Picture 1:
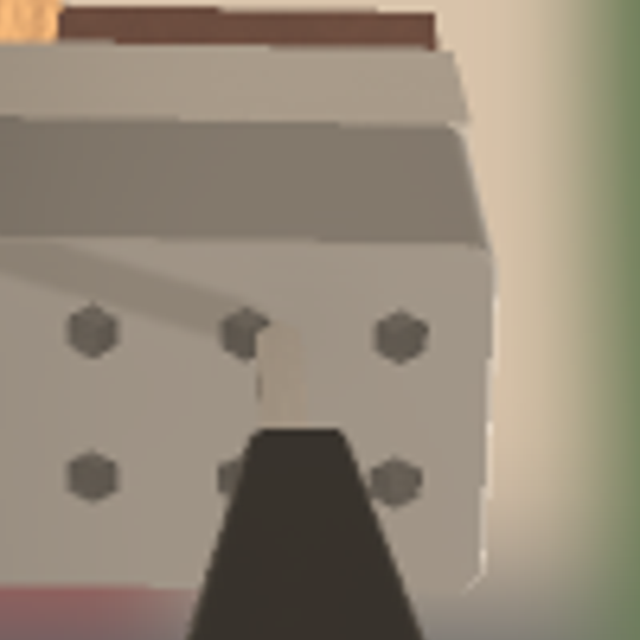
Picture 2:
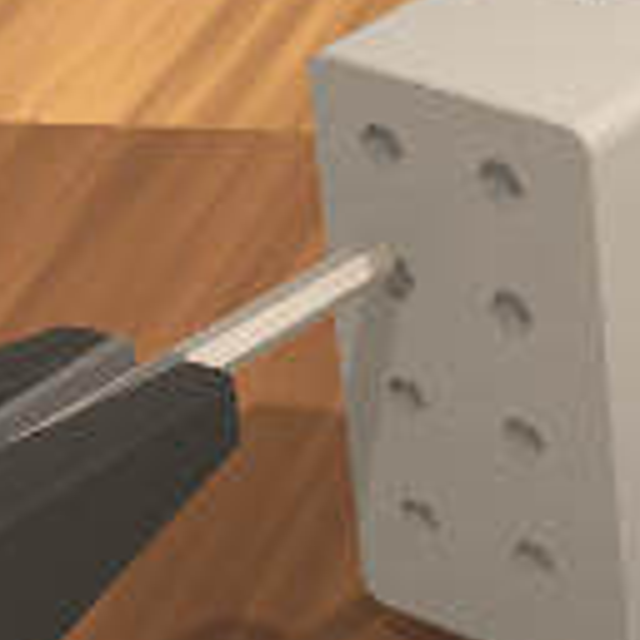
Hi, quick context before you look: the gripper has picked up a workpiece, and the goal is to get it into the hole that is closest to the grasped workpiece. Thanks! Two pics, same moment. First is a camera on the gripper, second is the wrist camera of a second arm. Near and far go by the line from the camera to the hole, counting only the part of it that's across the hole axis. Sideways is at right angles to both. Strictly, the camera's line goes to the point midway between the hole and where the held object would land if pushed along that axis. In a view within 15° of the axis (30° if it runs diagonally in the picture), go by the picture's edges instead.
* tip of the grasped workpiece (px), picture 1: (278, 342)
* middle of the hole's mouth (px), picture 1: (246, 334)
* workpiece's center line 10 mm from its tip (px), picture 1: (283, 421)
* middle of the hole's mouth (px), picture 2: (394, 276)
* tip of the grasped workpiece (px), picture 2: (379, 256)
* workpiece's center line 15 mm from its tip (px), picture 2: (242, 336)
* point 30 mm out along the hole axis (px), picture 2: (110, 453)
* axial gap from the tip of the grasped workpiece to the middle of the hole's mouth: 1.2 mm
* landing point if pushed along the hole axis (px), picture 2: (390, 249)
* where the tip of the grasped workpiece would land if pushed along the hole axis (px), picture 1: (278, 333)
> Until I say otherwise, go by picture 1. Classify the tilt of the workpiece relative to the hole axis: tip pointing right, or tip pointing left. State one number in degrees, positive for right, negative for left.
-2
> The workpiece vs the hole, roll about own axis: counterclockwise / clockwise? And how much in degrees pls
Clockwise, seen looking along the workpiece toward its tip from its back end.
Can't tell exactly from this view: probably between 12 degrees clockwise and 19 degrees counterclockwise. I'd look again from closer, or from another side.
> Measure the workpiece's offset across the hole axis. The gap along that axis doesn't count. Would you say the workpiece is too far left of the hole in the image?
No
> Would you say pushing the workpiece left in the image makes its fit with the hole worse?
No
